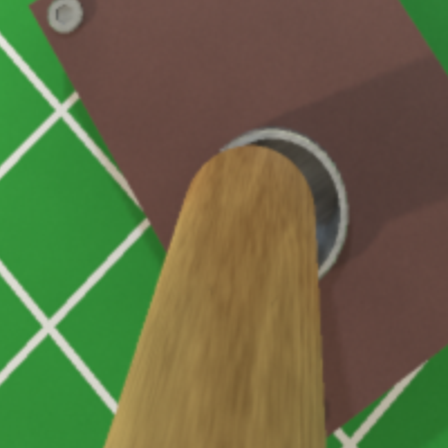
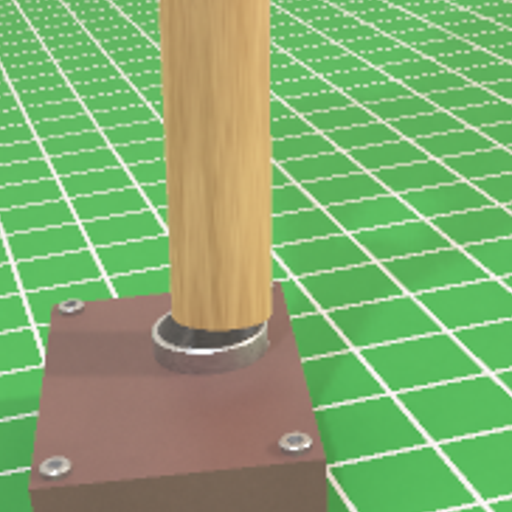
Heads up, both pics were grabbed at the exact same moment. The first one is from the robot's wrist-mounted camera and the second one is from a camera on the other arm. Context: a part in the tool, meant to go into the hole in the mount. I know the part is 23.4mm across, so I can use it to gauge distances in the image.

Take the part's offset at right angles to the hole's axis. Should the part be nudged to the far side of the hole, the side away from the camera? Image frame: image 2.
Yes
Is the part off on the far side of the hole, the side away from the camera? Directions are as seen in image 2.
No
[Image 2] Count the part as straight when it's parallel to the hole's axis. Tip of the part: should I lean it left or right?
Right.
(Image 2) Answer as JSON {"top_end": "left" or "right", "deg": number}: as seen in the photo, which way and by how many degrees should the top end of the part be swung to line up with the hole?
{"top_end": "left", "deg": 3.6}
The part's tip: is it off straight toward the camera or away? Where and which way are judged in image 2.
Toward, by 6.0°.
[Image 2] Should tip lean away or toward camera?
away
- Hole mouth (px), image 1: (271, 212)
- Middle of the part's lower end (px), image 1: (249, 215)
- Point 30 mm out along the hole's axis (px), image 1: (267, 245)
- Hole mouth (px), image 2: (208, 325)
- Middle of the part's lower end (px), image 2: (221, 313)
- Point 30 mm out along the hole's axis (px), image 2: (197, 203)
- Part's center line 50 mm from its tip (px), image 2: (216, 92)
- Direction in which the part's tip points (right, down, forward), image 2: [0.03, 0.89, 0.45]
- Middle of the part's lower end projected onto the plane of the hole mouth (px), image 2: (222, 327)
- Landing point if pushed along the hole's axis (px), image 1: (249, 212)
